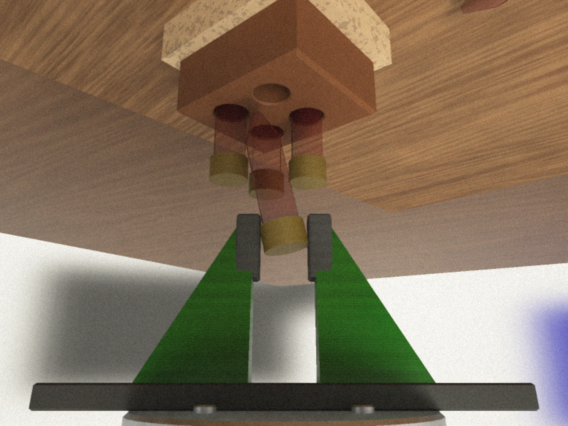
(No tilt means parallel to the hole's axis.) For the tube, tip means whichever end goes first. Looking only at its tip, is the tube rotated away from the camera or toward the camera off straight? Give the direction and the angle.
Away from the camera, 2°

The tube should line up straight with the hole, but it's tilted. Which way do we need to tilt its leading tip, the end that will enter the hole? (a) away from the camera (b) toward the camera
b

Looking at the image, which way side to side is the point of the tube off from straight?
Left

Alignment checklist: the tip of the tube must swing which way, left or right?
right

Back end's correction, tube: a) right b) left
b

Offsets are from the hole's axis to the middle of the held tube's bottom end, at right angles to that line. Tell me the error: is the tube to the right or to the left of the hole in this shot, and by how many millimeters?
To the left, 4.5 millimeters

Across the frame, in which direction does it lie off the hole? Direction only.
left

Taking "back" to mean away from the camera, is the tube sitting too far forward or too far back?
too far forward

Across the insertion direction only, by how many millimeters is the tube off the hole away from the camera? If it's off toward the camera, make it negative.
-2.2 mm

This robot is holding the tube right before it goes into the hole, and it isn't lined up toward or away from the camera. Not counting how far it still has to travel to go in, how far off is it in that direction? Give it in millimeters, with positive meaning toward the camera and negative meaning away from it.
+2.2 mm
